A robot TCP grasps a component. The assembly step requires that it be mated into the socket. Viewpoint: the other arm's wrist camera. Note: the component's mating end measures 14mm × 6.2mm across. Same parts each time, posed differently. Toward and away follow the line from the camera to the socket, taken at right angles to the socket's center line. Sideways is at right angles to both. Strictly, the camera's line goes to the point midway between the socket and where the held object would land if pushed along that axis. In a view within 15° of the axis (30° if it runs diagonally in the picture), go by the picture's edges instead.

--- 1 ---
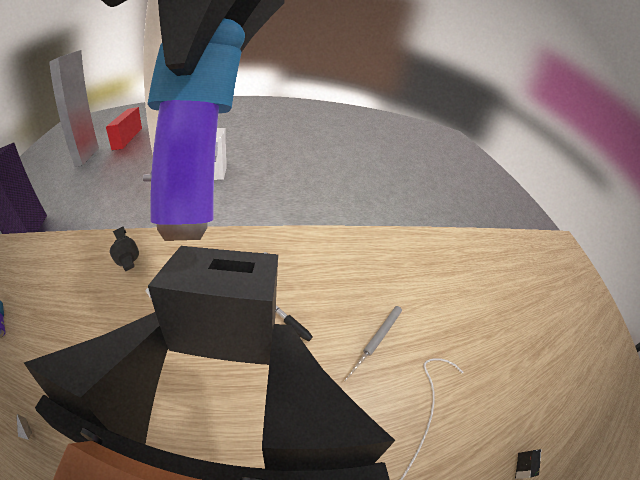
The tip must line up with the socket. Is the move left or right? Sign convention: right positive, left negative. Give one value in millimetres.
14.4

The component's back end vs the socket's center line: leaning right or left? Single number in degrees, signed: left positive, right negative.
-3

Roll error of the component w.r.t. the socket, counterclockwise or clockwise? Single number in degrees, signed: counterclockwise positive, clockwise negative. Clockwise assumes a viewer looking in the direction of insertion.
23

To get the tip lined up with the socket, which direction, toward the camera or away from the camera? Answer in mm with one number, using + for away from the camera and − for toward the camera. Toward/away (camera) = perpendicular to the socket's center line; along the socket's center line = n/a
3.0

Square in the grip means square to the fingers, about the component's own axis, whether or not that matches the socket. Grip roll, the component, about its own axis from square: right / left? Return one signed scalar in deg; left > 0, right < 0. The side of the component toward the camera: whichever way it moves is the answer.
-21
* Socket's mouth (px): (231, 265)
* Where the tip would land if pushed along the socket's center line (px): (187, 274)
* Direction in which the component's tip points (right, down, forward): [-0.11, 0.96, 0.26]

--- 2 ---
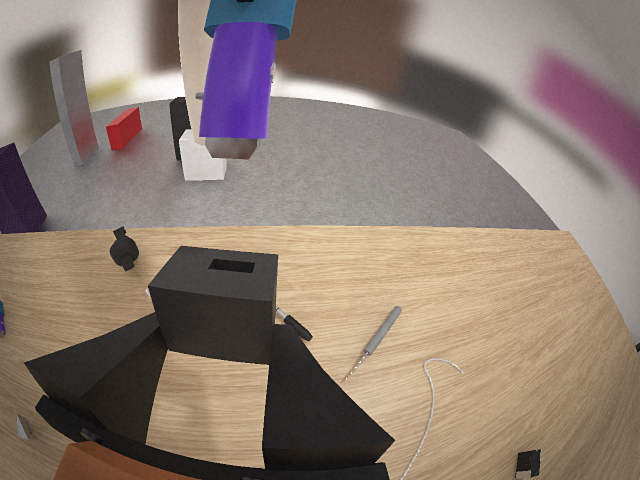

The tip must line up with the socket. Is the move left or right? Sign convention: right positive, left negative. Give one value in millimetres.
0.0

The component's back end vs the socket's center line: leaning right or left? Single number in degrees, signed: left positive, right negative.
0

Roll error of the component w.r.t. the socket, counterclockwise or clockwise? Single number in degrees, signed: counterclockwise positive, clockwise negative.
0

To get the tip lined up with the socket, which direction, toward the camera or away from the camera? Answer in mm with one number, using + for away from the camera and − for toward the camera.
0.0
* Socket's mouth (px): (231, 265)
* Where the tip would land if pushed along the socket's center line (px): (231, 265)
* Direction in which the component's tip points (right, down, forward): [-0.13, 0.91, 0.41]

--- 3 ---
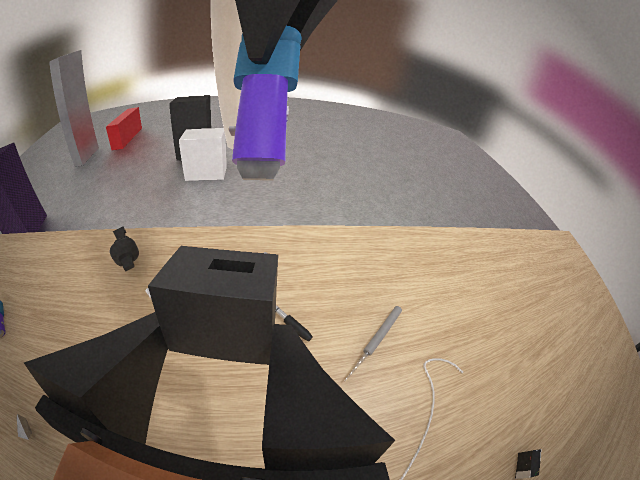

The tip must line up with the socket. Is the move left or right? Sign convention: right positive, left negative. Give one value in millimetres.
-8.2

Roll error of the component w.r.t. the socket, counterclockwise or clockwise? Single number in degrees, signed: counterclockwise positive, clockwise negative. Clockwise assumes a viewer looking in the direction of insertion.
5

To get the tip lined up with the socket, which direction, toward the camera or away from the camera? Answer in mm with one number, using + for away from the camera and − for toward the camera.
-13.3

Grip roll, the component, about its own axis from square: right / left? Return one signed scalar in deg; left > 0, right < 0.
-18
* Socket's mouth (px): (231, 265)
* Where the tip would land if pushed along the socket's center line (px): (255, 246)
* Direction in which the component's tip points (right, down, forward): [-0.03, 0.99, 0.12]

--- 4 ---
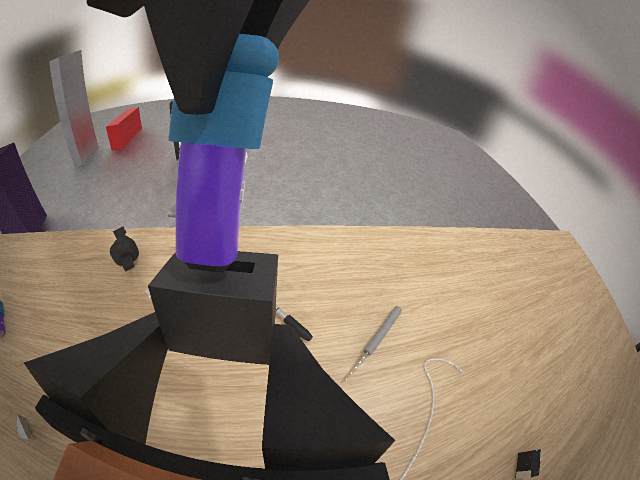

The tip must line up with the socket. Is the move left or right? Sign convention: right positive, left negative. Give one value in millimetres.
7.6

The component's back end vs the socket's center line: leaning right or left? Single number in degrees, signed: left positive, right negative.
-4

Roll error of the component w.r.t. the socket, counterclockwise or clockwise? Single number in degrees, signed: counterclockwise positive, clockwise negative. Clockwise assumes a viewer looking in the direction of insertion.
6

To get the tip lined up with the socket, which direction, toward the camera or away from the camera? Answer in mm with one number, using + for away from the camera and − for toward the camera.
3.8

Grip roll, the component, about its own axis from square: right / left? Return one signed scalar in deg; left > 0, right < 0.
-15
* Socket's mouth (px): (231, 265)
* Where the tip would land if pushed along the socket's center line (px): (208, 273)
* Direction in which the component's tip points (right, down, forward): [-0.22, 0.89, 0.41]

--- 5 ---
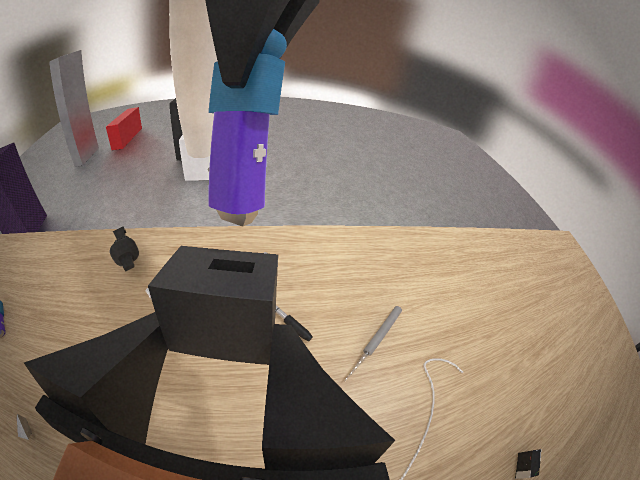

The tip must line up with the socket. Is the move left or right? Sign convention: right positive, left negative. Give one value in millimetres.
-1.7

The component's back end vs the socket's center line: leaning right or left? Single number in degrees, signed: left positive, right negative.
0

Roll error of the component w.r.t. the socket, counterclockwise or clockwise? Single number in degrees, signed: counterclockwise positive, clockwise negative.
-30

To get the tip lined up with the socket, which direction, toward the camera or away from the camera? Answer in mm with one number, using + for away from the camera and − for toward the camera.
-11.2

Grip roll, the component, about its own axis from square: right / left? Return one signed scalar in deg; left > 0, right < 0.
28
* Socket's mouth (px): (231, 265)
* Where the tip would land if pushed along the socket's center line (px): (236, 249)
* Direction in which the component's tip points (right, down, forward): [-0.13, 0.90, 0.41]

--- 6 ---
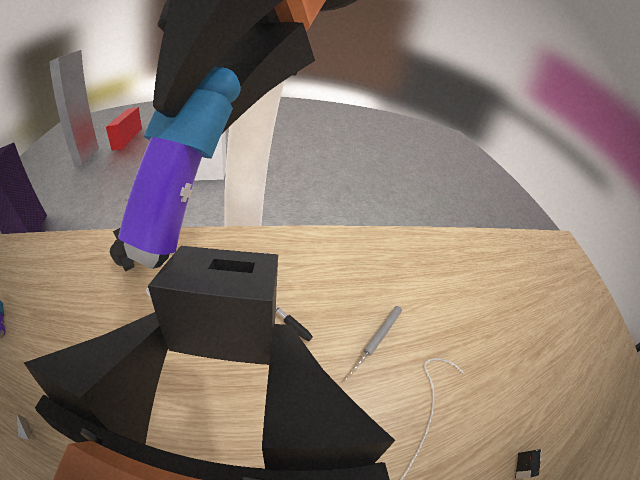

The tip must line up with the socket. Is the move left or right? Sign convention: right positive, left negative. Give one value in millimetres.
28.2

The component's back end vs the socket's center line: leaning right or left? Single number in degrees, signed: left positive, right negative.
-21

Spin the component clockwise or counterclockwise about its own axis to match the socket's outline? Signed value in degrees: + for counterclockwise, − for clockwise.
6

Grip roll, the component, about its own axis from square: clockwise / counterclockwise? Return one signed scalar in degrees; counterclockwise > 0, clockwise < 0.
15
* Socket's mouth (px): (231, 265)
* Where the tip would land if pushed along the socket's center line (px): (145, 272)
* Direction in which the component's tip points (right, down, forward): [-0.31, 0.95, 0.02]

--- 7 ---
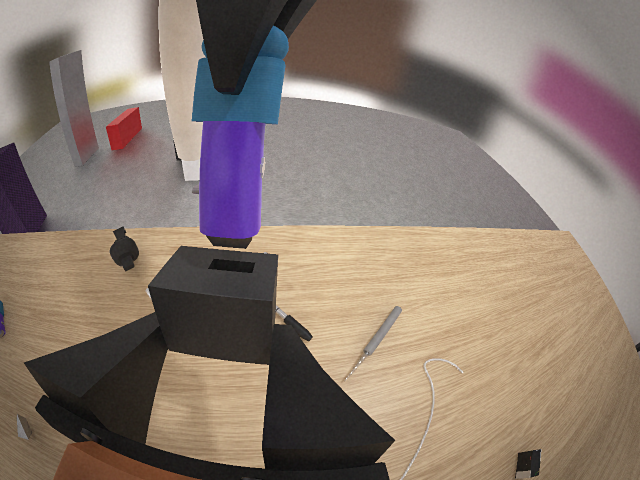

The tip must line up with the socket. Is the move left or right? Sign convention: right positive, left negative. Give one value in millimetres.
0.0

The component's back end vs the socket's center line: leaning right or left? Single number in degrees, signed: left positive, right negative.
0

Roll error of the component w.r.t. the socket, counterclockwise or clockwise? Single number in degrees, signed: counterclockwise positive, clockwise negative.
0

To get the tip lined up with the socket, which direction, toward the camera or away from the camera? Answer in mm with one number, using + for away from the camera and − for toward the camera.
0.0

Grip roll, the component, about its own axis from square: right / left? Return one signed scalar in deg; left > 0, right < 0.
0
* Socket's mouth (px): (231, 265)
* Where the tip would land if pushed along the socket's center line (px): (231, 265)
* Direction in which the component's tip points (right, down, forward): [-0.13, 0.90, 0.41]
